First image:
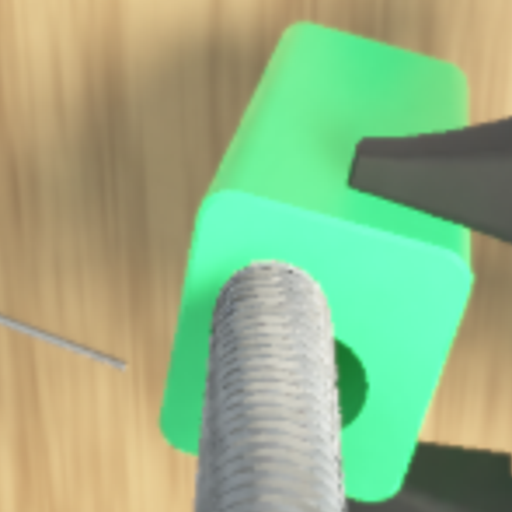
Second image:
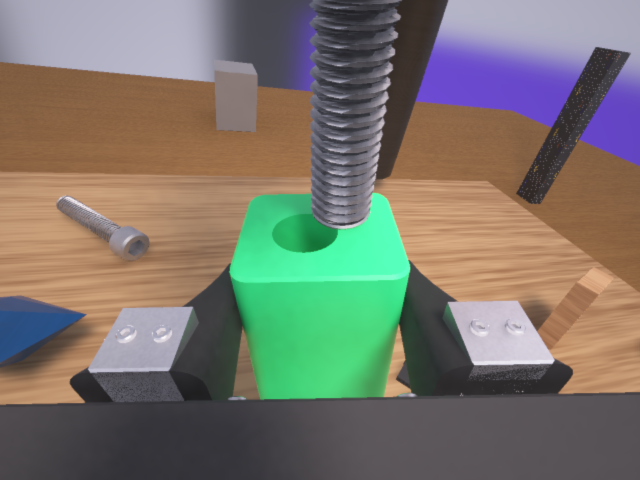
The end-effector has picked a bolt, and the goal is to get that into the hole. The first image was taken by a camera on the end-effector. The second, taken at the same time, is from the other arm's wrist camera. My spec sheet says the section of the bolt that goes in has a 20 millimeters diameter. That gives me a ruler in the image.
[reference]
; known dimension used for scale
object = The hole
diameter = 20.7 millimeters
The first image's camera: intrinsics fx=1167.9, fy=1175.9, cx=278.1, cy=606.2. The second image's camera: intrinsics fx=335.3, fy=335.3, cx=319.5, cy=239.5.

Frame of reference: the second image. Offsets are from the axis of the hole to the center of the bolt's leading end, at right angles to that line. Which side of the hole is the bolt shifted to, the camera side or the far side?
The far side, 10 mm.
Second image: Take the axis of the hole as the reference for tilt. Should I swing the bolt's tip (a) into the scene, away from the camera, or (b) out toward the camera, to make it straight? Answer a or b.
b
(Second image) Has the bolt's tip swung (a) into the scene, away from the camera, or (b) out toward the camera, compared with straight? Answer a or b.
a
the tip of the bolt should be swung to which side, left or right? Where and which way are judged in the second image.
right
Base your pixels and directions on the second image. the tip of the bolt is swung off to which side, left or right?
left
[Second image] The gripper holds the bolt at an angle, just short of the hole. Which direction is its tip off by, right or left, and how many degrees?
Left, 2 degrees
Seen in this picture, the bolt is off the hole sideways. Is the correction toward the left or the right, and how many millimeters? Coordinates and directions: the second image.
Toward the left, 11 mm
